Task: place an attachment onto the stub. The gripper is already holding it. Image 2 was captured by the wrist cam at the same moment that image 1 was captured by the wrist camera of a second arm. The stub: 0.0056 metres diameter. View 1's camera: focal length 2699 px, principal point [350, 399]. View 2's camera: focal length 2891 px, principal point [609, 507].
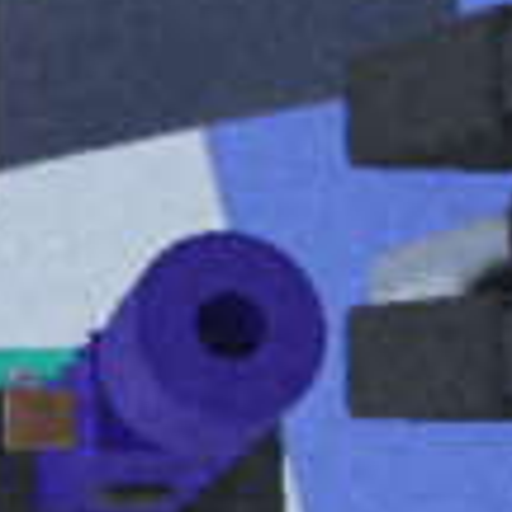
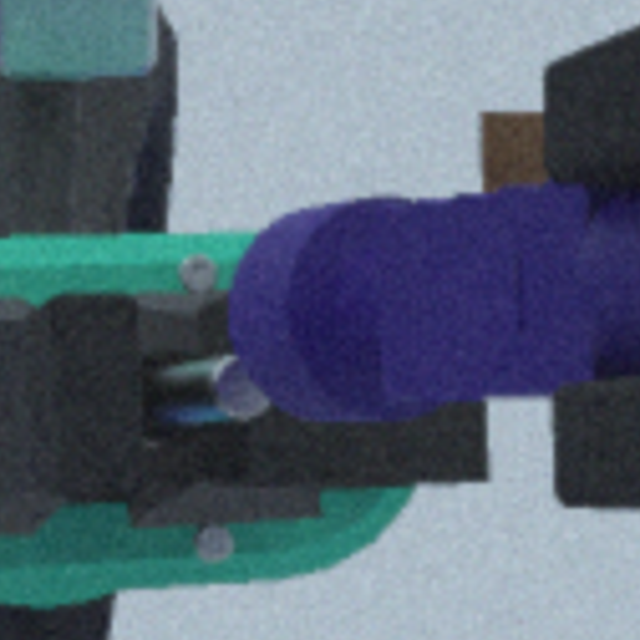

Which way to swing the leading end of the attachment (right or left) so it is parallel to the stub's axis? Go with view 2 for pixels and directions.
Right
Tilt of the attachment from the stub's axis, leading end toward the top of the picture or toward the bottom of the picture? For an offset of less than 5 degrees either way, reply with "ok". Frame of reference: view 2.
ok
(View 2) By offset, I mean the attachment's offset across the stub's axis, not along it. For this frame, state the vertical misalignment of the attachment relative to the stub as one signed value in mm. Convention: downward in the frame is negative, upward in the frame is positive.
+4.6 mm
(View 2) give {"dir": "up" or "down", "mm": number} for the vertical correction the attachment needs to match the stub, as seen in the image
{"dir": "down", "mm": 4.6}
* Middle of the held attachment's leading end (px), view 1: [230, 325]
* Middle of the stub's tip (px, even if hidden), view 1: [402, 285]
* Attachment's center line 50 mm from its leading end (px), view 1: [96, 465]
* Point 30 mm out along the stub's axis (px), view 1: [274, 325]
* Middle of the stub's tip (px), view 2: [243, 385]
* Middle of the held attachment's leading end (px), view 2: [325, 314]
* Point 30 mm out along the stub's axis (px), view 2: [334, 372]
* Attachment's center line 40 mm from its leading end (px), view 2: [589, 289]
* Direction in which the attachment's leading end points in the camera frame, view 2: [-0.51, -0.02, 0.86]
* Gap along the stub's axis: 27.3 mm
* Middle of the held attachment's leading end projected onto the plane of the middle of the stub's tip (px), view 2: [244, 332]
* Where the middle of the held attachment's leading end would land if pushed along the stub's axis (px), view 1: [342, 288]
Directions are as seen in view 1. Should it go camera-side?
No.
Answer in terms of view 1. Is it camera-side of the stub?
Yes.
